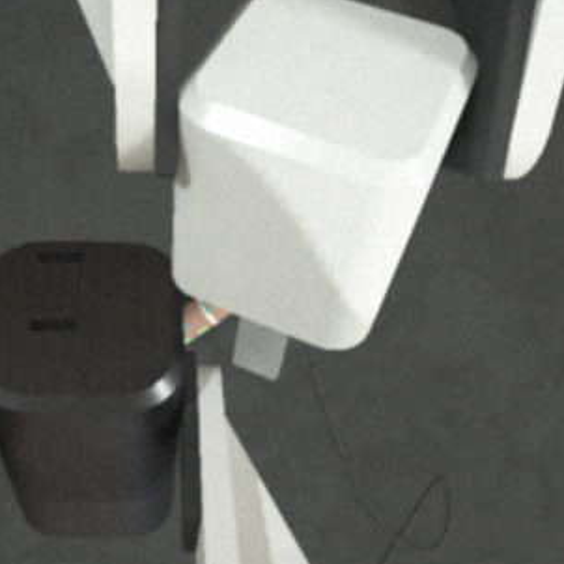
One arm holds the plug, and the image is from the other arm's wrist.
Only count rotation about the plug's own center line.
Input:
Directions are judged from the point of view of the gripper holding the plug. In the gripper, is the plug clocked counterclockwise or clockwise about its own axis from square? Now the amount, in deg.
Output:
clockwise, 26°
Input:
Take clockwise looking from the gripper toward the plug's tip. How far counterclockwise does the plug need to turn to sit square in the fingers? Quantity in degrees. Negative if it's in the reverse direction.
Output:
26
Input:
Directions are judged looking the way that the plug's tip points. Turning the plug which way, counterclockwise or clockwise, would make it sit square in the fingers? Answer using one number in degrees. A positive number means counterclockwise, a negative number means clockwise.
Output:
26
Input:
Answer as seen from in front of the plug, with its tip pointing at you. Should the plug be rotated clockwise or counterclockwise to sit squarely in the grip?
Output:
clockwise
